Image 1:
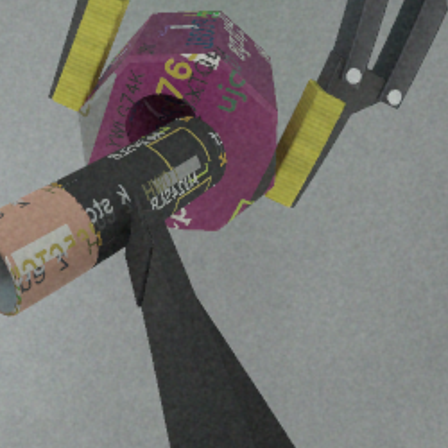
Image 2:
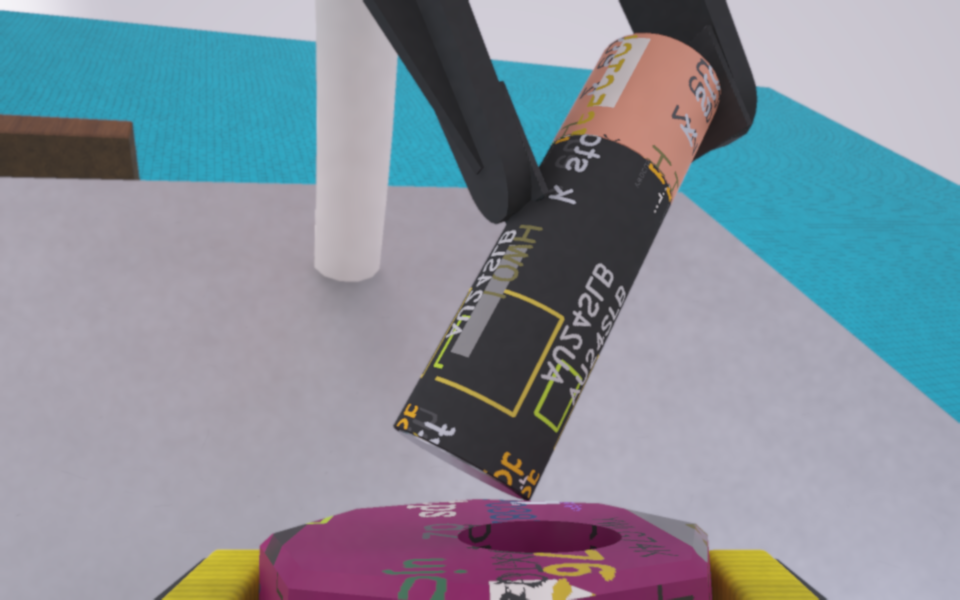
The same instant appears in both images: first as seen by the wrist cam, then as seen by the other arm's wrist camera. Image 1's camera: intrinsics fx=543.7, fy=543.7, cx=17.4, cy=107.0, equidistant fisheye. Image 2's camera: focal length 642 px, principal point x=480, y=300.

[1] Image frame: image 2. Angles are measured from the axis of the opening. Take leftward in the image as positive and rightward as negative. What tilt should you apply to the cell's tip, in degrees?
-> -28.1°
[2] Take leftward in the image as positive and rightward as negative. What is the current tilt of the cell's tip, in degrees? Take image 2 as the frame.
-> 28.1°
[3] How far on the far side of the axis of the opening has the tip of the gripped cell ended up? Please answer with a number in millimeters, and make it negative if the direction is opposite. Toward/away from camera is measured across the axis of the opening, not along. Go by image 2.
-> -3
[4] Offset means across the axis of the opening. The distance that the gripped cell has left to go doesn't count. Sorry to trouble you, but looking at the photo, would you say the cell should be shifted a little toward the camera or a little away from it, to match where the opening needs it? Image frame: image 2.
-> away
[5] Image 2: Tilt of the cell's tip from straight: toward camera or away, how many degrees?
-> Toward, 10.4°
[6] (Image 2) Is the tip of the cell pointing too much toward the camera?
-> Yes
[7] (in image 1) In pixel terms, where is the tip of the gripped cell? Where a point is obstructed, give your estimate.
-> x=195, y=152
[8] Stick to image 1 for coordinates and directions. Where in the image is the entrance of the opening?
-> x=162, y=128
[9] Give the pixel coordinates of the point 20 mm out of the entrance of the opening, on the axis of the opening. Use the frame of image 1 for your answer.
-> x=151, y=162
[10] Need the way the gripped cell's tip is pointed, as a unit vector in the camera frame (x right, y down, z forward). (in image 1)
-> [0.78, -0.29, 0.55]
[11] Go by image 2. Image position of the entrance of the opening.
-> x=538, y=534
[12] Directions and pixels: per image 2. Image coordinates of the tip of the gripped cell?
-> x=459, y=465
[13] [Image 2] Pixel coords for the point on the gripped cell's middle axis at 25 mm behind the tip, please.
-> x=540, y=309
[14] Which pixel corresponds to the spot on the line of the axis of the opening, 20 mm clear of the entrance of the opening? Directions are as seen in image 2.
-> x=534, y=386
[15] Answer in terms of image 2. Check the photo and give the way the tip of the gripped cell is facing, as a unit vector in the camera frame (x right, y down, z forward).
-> [-0.46, 0.84, -0.29]
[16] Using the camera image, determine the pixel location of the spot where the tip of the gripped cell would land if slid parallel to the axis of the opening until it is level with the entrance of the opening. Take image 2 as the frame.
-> x=459, y=539
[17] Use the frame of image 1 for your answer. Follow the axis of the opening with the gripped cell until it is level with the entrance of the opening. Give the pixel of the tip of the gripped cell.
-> x=198, y=136
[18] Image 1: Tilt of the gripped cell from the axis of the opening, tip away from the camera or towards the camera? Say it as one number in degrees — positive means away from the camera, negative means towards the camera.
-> -4.0
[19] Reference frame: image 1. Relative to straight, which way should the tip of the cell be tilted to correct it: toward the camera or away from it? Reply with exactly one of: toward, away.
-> away
